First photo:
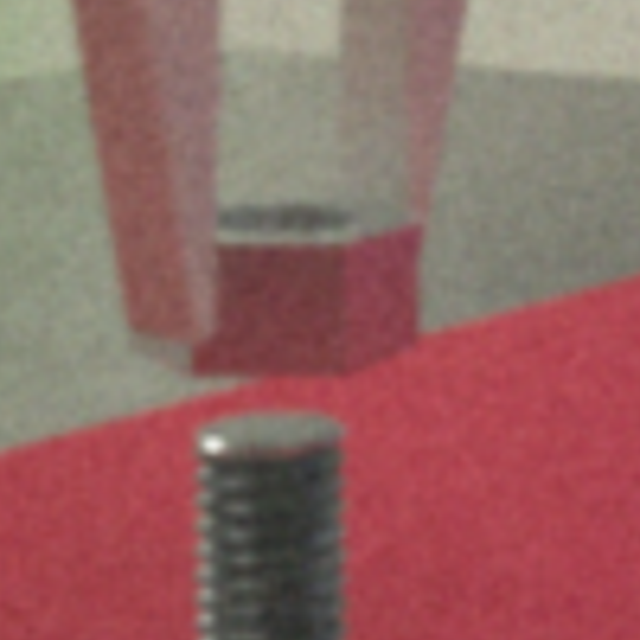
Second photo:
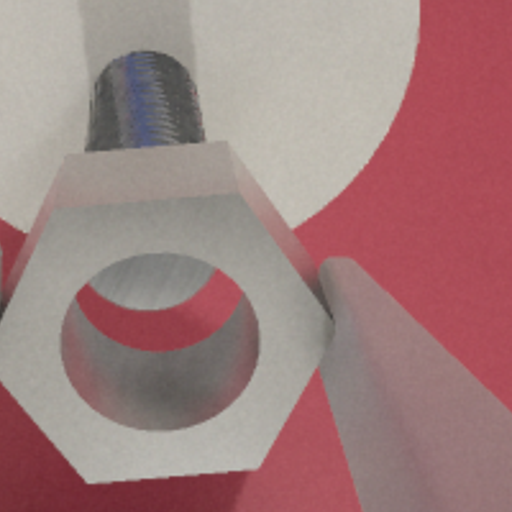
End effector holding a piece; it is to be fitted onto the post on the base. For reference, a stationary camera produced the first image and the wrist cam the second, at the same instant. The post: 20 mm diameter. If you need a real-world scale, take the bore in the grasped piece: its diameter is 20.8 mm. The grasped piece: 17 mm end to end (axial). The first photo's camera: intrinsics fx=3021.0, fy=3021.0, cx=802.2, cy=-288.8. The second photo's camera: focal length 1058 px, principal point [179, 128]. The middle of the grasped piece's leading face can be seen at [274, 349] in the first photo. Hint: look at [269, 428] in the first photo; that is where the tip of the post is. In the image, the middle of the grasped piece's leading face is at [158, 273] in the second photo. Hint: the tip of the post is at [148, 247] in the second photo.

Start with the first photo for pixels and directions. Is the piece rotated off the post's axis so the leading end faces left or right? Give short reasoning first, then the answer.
Leading end at [274, 349]
10 mm back along its center line: [276, 272]
If it were straight, that would be at [273, 272]
The difference has a component of 2.8 px right
At about 7.85 px/mm, that's 2.8 / 7.85 = 0.4 mm
Its rear end leans asin(0.4 / 10) = 2° that way, so its leading end points left
=> Left
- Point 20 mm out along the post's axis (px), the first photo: [267, 275]
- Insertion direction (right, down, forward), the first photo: [0.01, 1.00, 0.01]
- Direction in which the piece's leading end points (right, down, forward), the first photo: [-0.03, 1.00, 0.02]
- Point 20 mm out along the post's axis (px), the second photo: [149, 327]
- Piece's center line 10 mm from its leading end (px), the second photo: [159, 313]
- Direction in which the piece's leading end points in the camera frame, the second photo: [-0.03, -0.30, 0.95]
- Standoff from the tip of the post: 10.7 mm
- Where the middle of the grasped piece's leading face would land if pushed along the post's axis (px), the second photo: [157, 235]
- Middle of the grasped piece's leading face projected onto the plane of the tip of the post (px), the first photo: [275, 431]
